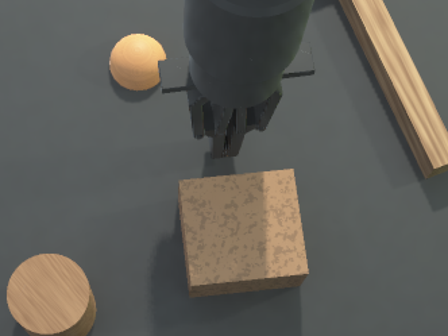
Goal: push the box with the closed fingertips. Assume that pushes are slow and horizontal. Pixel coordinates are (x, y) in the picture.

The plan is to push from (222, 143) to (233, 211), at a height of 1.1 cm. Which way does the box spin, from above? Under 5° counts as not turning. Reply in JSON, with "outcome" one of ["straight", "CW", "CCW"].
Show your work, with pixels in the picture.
In the picture, it goes mostly down.
The center of mass is at (240, 234).
The push's line passes through the center of mass.
Pushing down, through the center of mass, slides it with almost no turn.
Answer: {"outcome": "straight"}
